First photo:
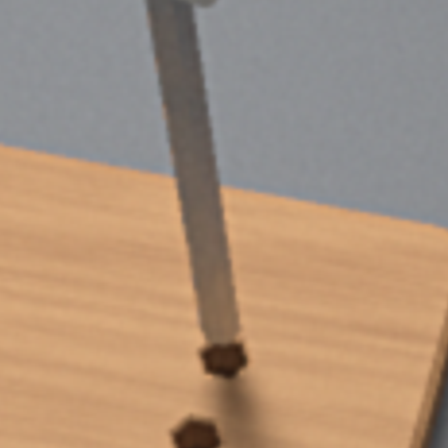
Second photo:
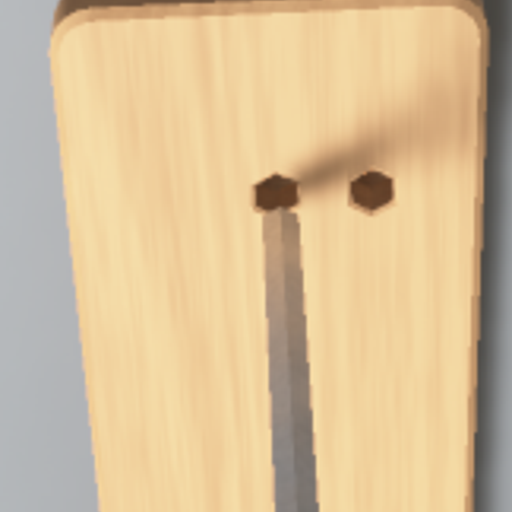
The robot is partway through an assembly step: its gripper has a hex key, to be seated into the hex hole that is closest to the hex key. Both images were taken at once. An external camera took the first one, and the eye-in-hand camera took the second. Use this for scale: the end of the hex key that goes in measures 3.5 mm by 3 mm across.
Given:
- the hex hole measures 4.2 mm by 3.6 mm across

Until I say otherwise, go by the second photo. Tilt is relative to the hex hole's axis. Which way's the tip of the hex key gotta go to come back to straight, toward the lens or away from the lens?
Away
